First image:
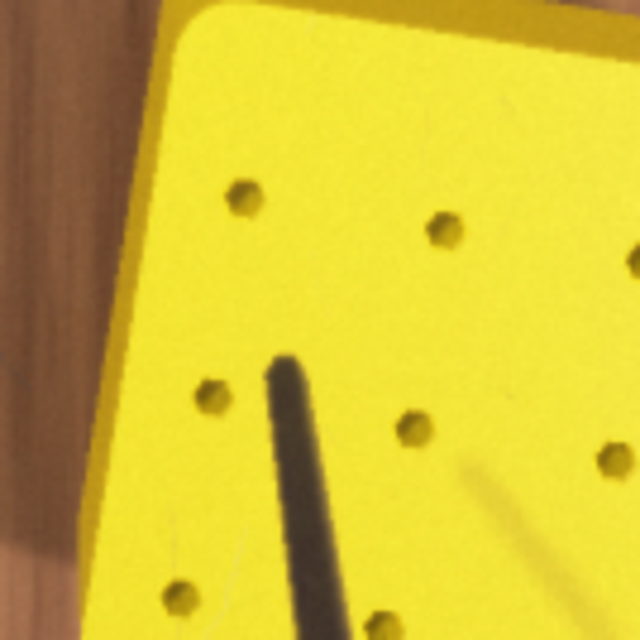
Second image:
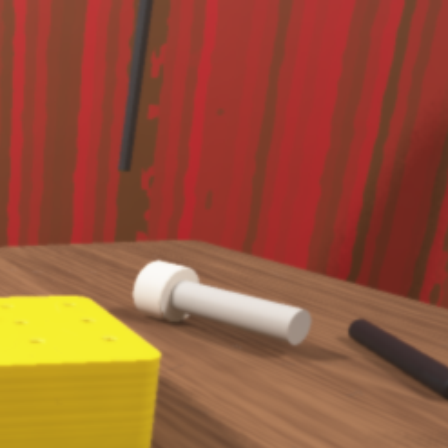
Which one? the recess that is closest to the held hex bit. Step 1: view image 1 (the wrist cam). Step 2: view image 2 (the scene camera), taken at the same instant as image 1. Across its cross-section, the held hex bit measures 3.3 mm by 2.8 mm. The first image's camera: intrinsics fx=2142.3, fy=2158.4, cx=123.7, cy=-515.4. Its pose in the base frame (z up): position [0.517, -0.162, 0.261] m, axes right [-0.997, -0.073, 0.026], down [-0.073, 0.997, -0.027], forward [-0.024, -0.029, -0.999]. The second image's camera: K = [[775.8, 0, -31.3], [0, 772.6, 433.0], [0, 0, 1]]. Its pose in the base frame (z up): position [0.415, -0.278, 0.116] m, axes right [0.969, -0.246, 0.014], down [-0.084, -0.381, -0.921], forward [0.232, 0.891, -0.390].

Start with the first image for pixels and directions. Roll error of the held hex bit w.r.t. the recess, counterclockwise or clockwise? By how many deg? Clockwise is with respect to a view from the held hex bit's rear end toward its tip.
Can't tell exactly from this view: somewhere between 16 degrees clockwise and 15 degrees counterclockwise. I'd look again from closer, or from another side.
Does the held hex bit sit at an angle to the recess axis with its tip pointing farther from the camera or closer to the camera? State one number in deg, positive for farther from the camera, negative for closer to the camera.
1
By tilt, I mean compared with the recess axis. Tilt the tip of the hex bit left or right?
Left
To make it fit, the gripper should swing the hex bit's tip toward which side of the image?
Left
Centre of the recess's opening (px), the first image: (243, 199)
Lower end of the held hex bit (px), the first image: (285, 373)
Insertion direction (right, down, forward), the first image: [-0.03, 0.03, 1.00]
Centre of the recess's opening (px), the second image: (109, 338)
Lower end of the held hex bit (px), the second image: (123, 171)
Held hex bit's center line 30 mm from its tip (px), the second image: (143, 26)
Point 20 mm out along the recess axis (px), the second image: (116, 259)
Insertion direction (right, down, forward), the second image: [-0.01, 0.92, 0.39]
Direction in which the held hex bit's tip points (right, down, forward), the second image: [-0.06, 0.92, 0.38]
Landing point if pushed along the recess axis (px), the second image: (109, 338)
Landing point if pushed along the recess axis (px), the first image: (240, 204)
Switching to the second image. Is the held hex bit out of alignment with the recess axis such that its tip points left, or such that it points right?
Left
